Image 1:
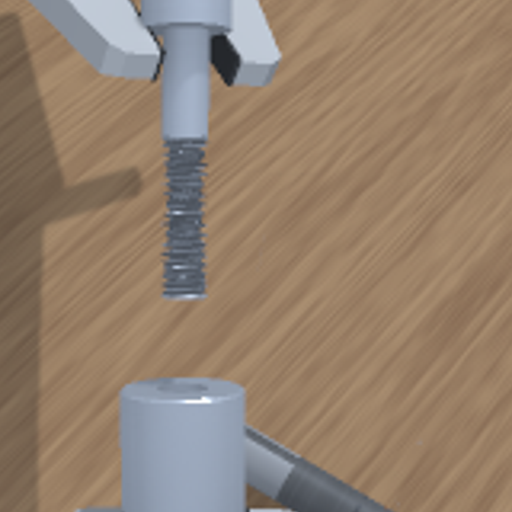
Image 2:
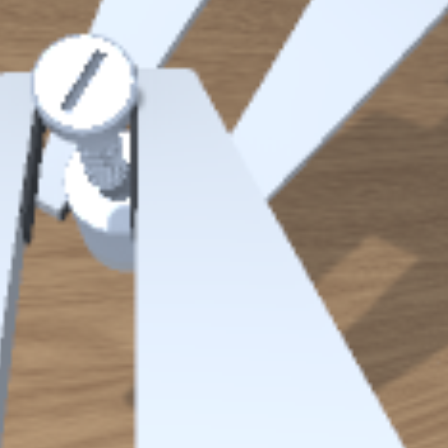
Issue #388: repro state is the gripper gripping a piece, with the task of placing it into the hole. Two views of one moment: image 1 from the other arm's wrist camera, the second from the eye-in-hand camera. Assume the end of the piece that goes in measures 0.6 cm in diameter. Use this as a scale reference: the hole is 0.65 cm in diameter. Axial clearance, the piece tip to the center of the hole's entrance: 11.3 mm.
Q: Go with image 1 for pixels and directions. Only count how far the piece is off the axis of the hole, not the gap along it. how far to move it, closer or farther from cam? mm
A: closer, 1.6 mm

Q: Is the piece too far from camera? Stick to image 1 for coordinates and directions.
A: Yes
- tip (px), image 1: (184, 297)
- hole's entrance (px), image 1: (182, 387)
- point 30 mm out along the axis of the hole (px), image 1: (182, 148)
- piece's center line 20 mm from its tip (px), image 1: (185, 138)
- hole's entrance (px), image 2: (117, 180)
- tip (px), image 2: (105, 170)
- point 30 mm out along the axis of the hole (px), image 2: (104, 122)
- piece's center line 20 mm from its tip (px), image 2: (95, 129)
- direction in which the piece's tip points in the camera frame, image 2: [0.01, 0.43, 0.90]
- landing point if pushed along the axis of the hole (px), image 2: (110, 189)
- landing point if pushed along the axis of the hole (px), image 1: (184, 385)
